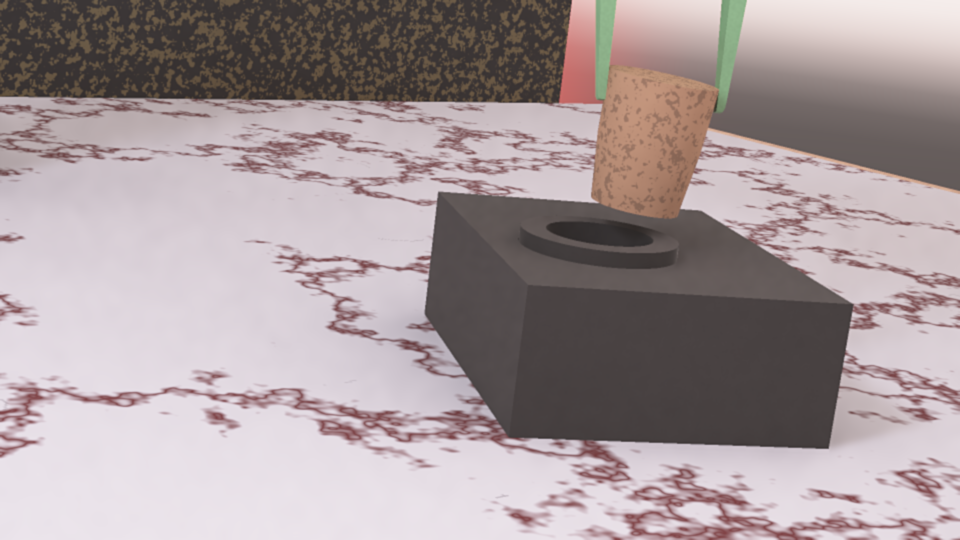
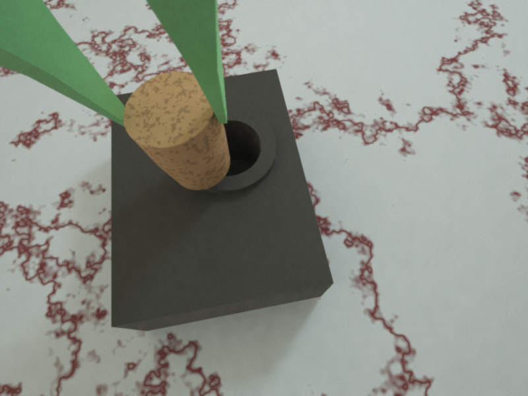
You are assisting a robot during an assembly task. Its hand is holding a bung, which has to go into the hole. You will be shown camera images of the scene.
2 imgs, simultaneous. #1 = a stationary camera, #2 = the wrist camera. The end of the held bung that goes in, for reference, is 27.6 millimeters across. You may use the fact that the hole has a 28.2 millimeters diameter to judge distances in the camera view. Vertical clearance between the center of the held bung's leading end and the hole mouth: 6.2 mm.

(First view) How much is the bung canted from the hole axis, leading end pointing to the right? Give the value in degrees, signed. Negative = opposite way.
-5
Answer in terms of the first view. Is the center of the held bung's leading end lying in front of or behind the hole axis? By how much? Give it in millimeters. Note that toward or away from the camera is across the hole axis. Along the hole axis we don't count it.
Behind, 13 mm
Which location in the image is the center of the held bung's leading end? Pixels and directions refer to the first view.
(634,205)
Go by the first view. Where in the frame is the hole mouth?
(599,233)
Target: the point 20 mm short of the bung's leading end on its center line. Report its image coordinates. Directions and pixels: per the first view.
(651,132)
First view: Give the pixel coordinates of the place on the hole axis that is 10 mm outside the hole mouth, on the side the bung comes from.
(604,196)
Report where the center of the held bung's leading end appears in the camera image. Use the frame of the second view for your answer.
(201,163)
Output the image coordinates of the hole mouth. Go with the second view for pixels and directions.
(228,147)
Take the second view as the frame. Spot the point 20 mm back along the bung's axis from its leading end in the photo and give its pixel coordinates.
(184,134)
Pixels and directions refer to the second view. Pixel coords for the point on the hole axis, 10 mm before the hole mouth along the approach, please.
(225,133)
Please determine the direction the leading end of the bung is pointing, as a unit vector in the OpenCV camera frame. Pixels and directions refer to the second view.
[0.12, 0.41, 0.91]
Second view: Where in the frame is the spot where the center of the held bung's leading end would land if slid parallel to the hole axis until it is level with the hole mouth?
(204,170)
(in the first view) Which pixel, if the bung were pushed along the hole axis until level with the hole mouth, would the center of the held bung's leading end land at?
(631,228)
